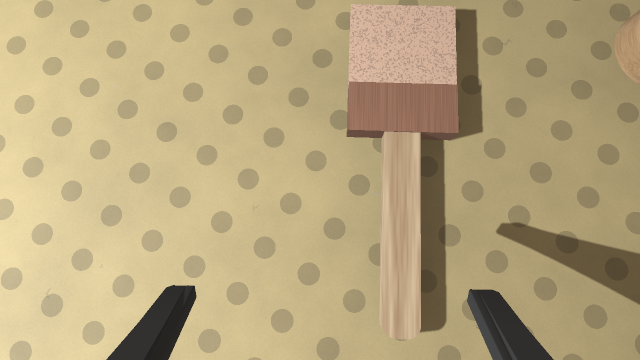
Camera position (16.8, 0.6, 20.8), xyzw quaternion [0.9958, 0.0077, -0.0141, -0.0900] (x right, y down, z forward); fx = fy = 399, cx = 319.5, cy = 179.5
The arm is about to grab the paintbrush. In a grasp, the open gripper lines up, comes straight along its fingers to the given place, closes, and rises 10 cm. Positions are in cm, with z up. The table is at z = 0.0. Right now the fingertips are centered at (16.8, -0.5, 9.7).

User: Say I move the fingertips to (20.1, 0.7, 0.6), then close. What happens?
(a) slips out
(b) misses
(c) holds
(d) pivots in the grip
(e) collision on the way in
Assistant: c
